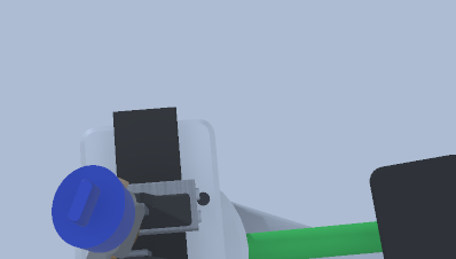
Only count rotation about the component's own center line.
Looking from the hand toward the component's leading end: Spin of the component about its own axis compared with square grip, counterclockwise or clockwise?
Counterclockwise
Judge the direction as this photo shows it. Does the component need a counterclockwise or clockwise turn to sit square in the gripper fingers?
Counterclockwise
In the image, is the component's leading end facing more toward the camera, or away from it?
Toward
